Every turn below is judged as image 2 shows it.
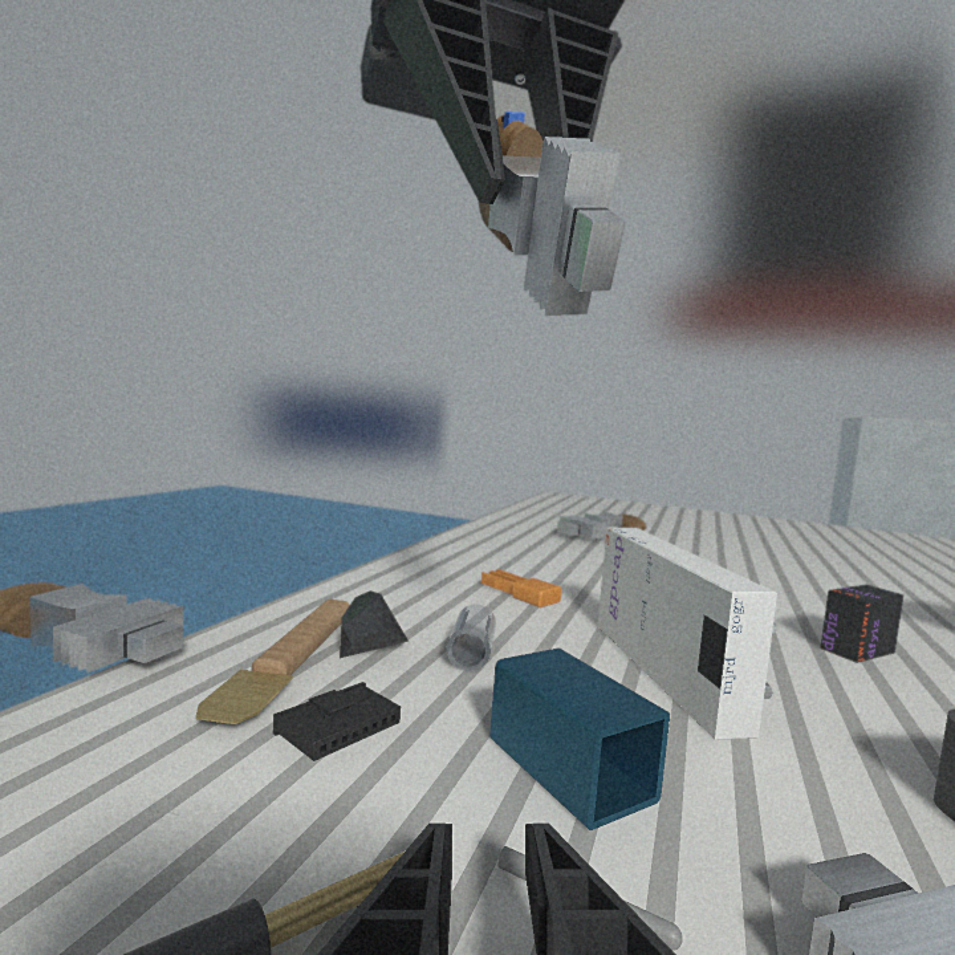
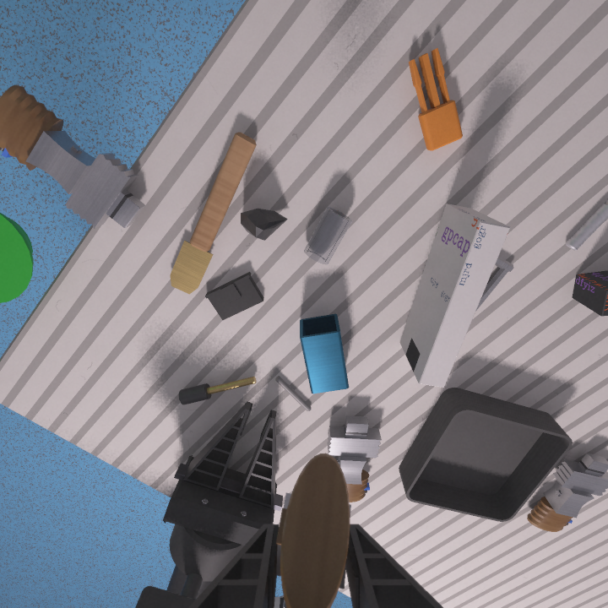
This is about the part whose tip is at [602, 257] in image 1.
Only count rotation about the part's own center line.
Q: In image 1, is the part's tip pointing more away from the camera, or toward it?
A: Toward

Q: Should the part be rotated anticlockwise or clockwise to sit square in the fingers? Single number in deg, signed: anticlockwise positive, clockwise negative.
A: 9
